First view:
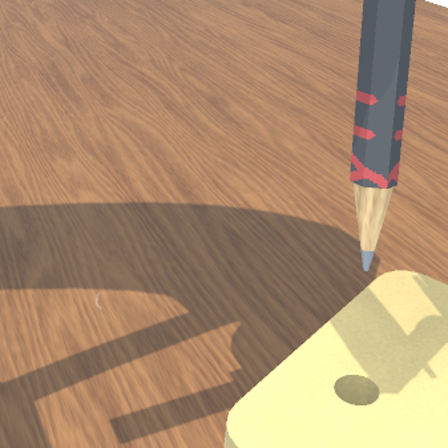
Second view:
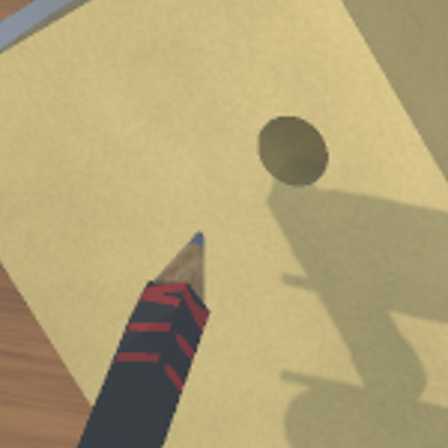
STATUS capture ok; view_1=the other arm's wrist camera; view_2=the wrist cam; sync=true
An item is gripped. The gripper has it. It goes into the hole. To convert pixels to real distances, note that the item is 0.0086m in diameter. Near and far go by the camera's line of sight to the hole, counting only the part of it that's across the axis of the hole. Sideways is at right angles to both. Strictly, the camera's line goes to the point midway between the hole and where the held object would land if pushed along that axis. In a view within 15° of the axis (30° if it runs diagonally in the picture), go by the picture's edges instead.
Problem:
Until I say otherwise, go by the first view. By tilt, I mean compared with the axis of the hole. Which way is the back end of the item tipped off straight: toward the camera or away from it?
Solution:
The back end is tipped away from the camera.

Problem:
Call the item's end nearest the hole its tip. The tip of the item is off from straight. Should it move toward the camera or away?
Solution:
away

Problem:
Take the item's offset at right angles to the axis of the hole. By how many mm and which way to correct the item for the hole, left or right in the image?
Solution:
3.3 mm right

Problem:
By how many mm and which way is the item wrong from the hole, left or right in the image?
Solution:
3.3 mm left

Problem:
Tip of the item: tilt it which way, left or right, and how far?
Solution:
7° to the left

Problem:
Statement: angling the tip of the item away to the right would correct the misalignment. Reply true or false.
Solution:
false

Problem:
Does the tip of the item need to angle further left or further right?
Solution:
Further left
